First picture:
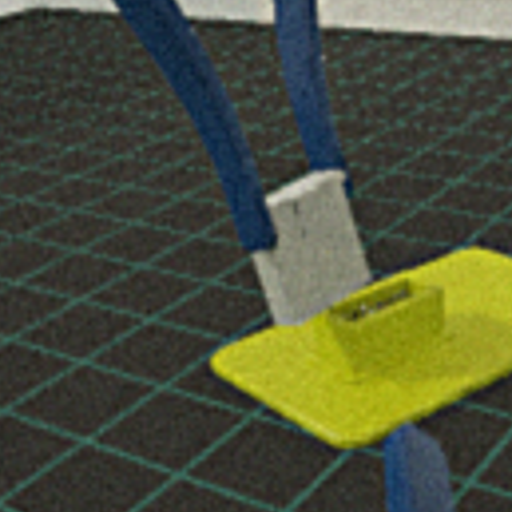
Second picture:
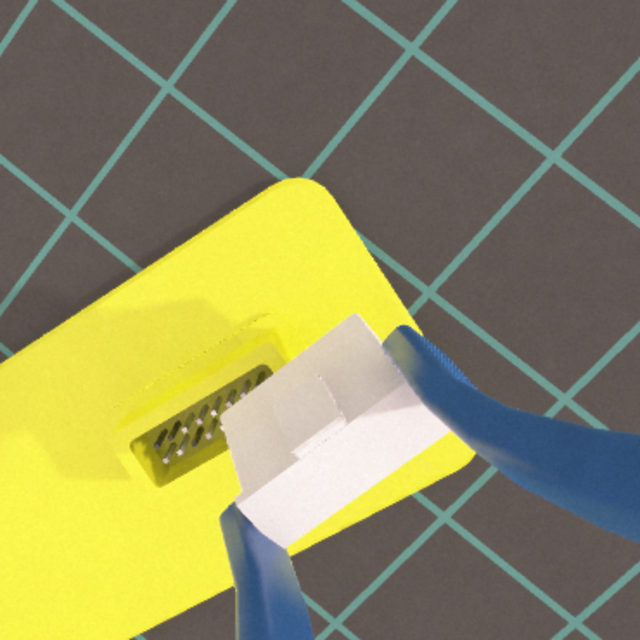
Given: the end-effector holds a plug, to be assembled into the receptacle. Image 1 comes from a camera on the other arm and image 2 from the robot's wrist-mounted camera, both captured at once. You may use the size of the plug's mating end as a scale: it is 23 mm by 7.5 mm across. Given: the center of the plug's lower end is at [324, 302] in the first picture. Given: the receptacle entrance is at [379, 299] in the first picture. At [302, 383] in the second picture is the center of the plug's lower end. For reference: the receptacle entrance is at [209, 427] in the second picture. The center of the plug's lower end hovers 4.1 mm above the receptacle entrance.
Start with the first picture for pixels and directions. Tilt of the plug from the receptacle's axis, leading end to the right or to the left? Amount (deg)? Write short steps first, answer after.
Leading end at [324, 302]
20 mm back along its center line: [296, 214]
If it were straight, that would be at [319, 214]
The difference has a component of 23.1 px to the left
At about 4.86 px/mm, that's 23.1 / 4.86 = 4.8 mm
Its tail end leans asin(4.8 / 20) = 14° that way, so its leading end points to the right
Final answer: 14° right
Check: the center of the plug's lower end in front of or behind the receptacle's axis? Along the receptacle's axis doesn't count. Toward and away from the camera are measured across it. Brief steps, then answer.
The first picture: leading end at [324, 302], receptacle at [379, 299]
The second picture: leading end at [302, 383], receptacle at [209, 427]
Let g be the gap along the axis, d the offset away from the first picture's camera, and s the offset to the right in the first picture
s ≈ -11.8 mm
In the first picture it looks -0.5 mm out along the axis: 0.9 g + 0.43 d + 0.01 s = -0.5
In the second picture it looks -10.3 mm out along the axis: 0.3 g + 0.92 d + 0.25 s = -10.3
Solving: g = 4.0 mm, d = -9.3 mm
Final answer: In front
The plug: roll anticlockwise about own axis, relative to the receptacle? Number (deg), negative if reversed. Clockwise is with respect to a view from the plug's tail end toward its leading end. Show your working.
Across its leading end, its midline runs from [286, 326] to [360, 280]
Matched to the receptacle, that would run from [282, 325] to [364, 281]
So it's rolled about 6° anticlockwise
Final answer: 6
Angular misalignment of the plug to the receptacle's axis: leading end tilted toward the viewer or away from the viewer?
Toward
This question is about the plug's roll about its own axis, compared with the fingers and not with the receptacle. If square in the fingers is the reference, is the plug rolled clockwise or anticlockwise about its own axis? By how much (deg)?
11° clockwise
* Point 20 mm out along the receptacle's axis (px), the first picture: [376, 213]
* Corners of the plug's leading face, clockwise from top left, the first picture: [274, 325], [348, 280], [373, 281], [298, 327]
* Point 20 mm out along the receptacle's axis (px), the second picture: [191, 470]
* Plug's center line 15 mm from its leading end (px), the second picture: [325, 429]
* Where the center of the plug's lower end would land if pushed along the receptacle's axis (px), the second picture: [303, 376]
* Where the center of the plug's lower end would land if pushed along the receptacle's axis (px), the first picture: [325, 320]
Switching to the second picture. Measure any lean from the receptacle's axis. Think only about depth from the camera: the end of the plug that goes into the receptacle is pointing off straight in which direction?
Toward the camera
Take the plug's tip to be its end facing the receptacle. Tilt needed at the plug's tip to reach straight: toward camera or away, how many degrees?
Away, 5°
